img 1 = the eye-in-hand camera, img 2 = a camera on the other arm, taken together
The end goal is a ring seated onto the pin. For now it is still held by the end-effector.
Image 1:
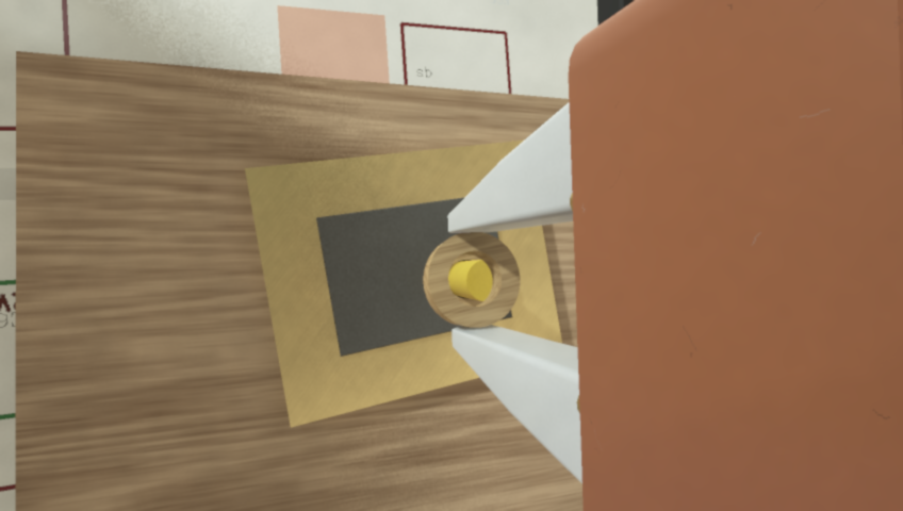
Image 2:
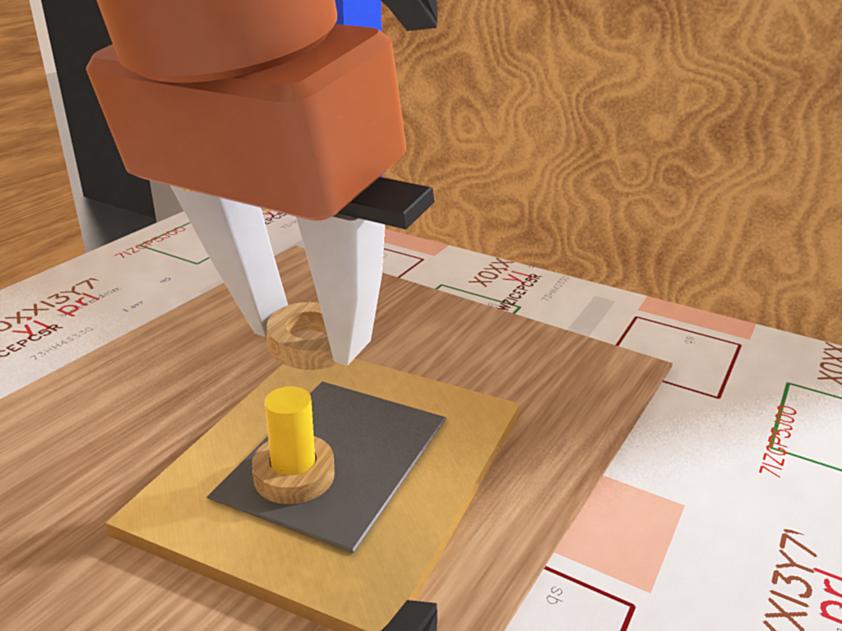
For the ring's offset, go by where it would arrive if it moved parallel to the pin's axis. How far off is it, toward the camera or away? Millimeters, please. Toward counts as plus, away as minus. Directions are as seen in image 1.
+14.1 mm

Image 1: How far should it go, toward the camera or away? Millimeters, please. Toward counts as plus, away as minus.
-14.1 mm

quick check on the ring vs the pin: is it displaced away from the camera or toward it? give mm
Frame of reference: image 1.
toward the camera, 14.1 mm

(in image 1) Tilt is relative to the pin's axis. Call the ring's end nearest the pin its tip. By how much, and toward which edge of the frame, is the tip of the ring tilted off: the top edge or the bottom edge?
5.7° toward the bottom edge

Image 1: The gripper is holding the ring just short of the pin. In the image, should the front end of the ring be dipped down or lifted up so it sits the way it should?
up
